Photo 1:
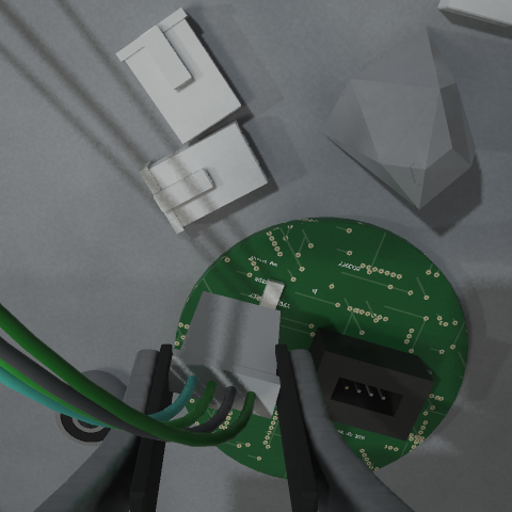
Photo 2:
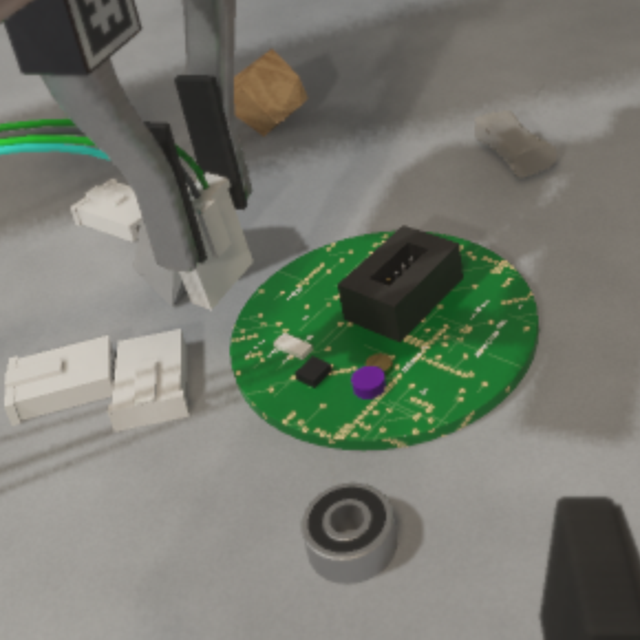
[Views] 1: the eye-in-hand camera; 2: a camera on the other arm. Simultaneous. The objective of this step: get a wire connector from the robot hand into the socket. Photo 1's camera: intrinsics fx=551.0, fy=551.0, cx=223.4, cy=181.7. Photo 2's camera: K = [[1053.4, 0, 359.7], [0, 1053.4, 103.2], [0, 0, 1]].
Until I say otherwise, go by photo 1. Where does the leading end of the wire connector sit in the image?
(238, 312)
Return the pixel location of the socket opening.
(366, 397)
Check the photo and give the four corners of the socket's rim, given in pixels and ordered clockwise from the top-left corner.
(339, 377), (403, 395), (393, 416), (330, 399)
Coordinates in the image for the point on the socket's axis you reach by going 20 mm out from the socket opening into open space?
(392, 463)
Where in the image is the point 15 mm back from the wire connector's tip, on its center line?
(228, 356)
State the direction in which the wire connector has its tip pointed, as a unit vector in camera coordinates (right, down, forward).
[0.13, -0.24, 0.96]
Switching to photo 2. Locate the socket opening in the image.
(399, 263)
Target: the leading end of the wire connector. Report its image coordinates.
(223, 283)
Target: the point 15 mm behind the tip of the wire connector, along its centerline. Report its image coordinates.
(204, 231)
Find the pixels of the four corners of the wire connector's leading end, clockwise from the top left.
(234, 256), (253, 262), (212, 311), (192, 304)
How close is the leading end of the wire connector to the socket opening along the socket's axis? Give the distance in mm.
13.6 mm
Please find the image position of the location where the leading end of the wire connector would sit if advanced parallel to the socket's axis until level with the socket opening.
(235, 331)
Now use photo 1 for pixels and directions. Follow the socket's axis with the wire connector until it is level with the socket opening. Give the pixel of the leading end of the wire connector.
(237, 282)
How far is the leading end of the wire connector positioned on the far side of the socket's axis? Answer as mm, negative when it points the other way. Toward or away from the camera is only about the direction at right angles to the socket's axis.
-35.0
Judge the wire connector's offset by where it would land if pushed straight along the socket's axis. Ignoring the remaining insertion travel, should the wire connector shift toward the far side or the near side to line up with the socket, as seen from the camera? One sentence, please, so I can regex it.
It should shift toward the far side.
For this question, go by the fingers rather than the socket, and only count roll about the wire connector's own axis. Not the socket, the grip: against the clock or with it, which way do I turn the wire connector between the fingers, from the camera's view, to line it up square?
against
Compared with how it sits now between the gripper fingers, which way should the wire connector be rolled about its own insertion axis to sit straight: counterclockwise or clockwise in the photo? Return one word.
counterclockwise
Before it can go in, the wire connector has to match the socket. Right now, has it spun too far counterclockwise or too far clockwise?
counterclockwise
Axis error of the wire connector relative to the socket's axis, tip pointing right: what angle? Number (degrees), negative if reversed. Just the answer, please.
7
